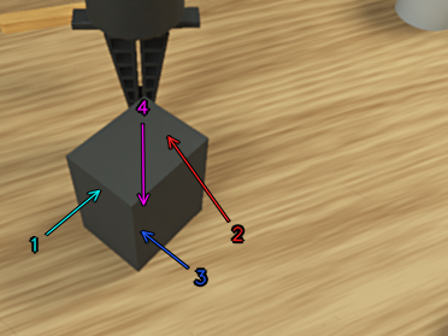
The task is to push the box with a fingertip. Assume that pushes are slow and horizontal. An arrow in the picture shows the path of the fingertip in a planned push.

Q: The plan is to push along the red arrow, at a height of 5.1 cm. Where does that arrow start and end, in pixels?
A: From (228, 220) to (168, 137)

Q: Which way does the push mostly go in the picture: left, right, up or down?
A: up

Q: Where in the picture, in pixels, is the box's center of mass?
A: (141, 185)

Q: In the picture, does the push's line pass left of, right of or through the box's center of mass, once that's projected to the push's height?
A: Right of it

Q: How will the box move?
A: It slides, and turns counterclockwise by about 50° (seen from above).
